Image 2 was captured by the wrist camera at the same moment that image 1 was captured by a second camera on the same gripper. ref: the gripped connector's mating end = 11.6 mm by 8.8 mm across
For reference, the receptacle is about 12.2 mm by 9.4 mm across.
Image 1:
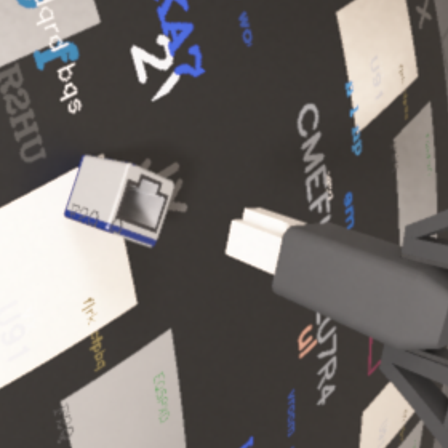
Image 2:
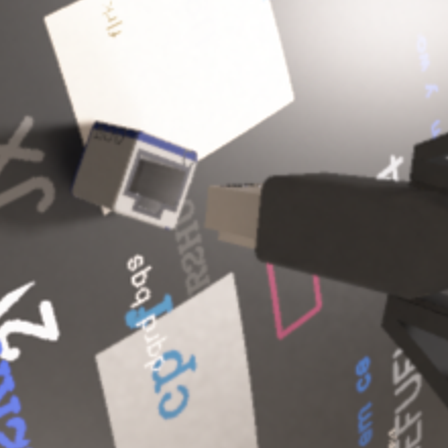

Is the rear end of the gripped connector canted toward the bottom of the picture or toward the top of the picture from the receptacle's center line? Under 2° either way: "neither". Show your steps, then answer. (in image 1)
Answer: Tip at (246, 235)
30 mm back along its center line: (363, 280)
If it were straight, that would be at (368, 268)
The difference has a component of 13.1 px toward the bottom of the picture
At about 6.04 px/mm, that's 13.1 / 6.04 = 2.2 mm
Its rear end leans asin(2.2 / 30) = 4° that way, so its tip points toward the top of the picture
=> Down
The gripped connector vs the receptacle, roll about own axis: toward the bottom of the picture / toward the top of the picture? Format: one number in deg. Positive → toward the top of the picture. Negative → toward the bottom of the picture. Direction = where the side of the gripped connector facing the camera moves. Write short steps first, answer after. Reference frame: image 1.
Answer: Across its tip, its midline runs from (242, 256) to (251, 213)
Matched to the receptacle, that would run from (238, 256) to (254, 214)
So it's rolled about 16° toward the bottom of the picture
=> -16
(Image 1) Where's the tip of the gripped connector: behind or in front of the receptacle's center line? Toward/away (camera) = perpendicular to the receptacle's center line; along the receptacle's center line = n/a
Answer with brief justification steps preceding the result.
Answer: Image 1: tip at (246, 235), receptacle at (142, 206)
Image 2: tip at (231, 204), receptacle at (157, 181)
Let g be the gap along the axis, d the offset away from image 1's camera, and s the offset downward in image 1
s ≈ 0.1 mm
In image 1 it looks 22.9 mm out along the axis: 0.68 g + 0.73 d = 22.9
In image 2 it looks 13.4 mm out along the axis: 0.6 g - 0.8 d - 0.04 s = 13.4
Solving: g = 28.6 mm, d = 4.7 mm
=> Behind
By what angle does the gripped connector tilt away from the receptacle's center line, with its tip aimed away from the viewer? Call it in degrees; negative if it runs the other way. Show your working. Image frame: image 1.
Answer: If it were straight, the gripped connector would be seen about 52° from end-on
It's seen about 51° from end-on
Its rear end leans 52 - 51 = 1° toward the viewer, so its tip points away from the viewer
=> 1
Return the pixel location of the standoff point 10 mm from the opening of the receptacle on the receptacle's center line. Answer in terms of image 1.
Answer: (171, 214)
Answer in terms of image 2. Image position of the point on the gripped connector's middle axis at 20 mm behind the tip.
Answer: (316, 220)
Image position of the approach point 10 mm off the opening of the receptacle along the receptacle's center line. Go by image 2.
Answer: (187, 190)
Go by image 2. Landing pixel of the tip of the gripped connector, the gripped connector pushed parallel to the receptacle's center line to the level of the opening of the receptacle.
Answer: (140, 176)
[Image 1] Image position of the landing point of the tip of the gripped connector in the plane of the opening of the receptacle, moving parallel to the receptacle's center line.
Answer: (155, 210)
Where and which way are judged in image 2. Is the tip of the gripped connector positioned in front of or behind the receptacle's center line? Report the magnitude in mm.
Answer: In front, 4.5 mm
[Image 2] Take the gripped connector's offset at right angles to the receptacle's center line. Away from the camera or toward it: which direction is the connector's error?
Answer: Toward the camera.
